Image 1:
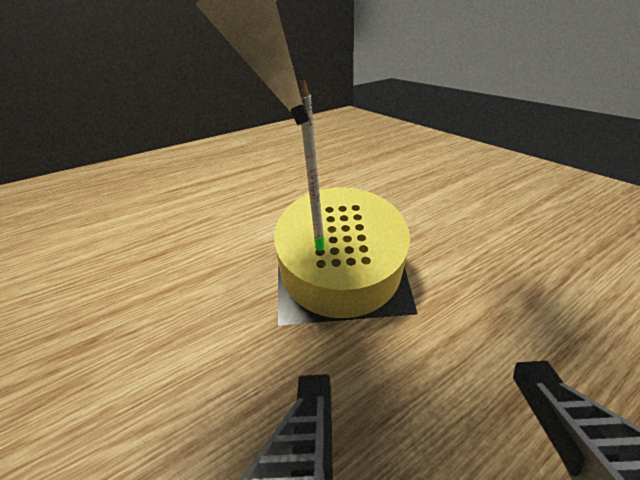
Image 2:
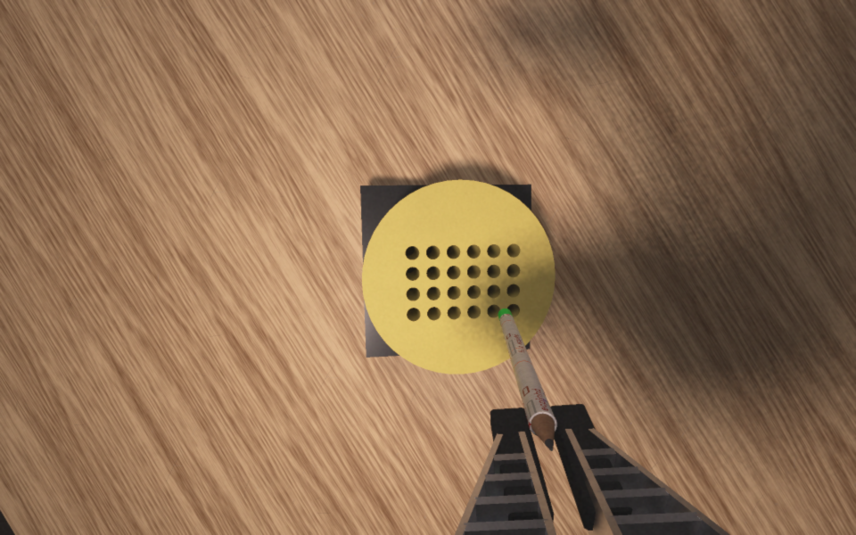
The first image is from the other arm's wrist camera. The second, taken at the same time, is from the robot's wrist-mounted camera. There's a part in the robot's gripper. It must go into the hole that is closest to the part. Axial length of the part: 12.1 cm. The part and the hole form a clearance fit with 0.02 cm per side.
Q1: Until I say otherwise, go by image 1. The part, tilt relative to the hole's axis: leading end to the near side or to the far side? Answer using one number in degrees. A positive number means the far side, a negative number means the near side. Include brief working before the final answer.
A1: If it were straight, the part would be seen about 39° from end-on
It's seen about 51° from end-on
Its tail end leans 51 - 39 = 12° to the far side, so its leading end points to the near side
=> -12
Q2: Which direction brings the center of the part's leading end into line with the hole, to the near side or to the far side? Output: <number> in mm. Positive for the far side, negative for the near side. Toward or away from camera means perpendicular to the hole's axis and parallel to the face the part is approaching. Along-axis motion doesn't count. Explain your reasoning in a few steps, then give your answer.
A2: Image 1: leading end at x=320, y=248, hole at x=319, y=252
Image 2: leading end at x=504, y=314, hole at x=493, y=311
Let g be the gap along the axis, d the offset away from image 1's camera, and s the offset to the right in image 1
s ≈ 0.3 mm
In image 1 it looks 2.8 mm out along the axis: 0.62 g + 0.79 d = 2.8
In image 2 it looks 5.5 mm out along the axis: 0.34 g - 0.75 d - 0.57 s = 5.5
Solving: g = 9.0 mm, d = -3.5 mm
=> 3.5
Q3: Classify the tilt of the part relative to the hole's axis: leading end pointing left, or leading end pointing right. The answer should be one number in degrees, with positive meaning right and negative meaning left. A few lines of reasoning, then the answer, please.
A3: Leading end at x=320, y=248
50 mm back along its center line: x=314, y=189
If it were straight, that would be at x=317, y=199
The difference has a component of 3.5 px left
At about 1.54 px/mm, that's 3.5 / 1.54 = 2.3 mm
Its tail end leans asin(2.3 / 50) = 3° that way, so its leading end points right
=> 3
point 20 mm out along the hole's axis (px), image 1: x=319, y=235
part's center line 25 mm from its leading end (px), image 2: x=509, y=328
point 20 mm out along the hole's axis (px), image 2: x=504, y=319
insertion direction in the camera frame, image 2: [-0.10, -0.10, 0.99]
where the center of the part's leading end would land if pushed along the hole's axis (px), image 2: x=499, y=310
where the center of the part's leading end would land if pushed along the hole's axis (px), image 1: x=320, y=255
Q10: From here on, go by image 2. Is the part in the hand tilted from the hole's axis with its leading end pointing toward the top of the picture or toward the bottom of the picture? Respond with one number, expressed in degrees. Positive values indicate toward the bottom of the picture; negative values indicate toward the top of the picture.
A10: -2
